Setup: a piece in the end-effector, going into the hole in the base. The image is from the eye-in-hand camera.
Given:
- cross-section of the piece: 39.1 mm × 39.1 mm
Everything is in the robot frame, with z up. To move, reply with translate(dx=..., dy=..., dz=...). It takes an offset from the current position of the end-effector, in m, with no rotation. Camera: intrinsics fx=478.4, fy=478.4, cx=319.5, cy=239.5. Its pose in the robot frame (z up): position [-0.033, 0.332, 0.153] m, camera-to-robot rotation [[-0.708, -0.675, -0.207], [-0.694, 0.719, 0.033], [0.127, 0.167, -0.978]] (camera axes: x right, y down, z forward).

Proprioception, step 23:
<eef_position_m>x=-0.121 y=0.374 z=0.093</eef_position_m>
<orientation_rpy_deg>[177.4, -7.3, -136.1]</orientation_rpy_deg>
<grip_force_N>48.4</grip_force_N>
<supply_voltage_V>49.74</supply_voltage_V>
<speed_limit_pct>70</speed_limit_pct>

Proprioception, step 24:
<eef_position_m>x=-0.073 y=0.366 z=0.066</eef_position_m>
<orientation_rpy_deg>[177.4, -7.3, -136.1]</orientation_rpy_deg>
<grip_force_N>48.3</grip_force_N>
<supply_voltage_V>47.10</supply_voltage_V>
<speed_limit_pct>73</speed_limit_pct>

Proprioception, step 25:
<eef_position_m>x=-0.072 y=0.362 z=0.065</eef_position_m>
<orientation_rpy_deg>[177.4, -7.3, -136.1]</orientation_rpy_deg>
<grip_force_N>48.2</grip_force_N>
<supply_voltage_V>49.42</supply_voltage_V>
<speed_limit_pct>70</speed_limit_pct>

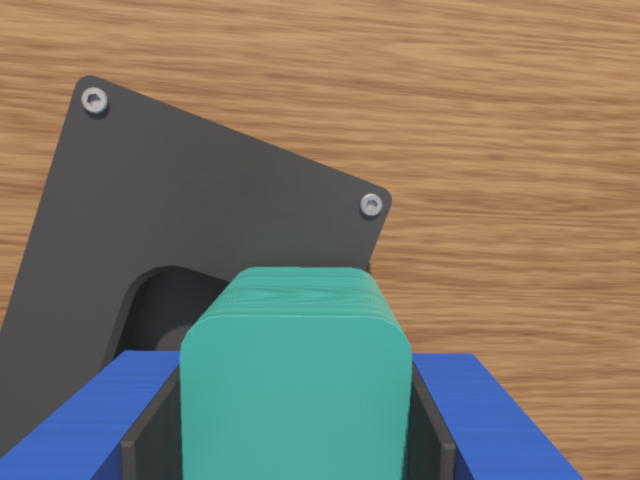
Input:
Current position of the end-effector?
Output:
x=-0.072 y=0.362 z=0.065
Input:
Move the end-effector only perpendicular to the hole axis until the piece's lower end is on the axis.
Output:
translate(dx=0.014, dy=0.025, dz=0.000)
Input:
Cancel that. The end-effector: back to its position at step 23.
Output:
translate(dx=-0.049, dy=0.012, dz=0.028)
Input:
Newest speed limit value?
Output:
70%
